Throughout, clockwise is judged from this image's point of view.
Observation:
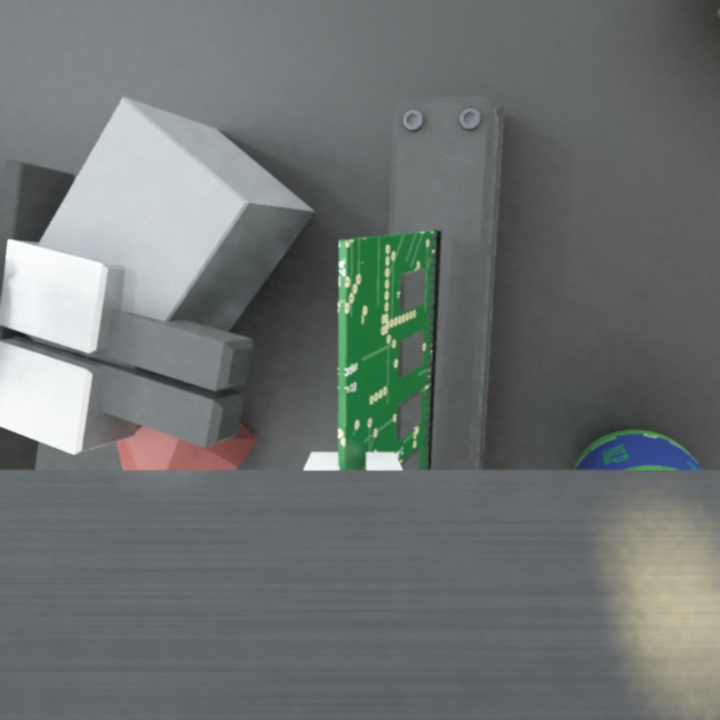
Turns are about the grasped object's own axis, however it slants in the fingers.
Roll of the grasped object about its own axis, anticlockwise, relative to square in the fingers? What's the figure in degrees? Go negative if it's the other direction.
-1
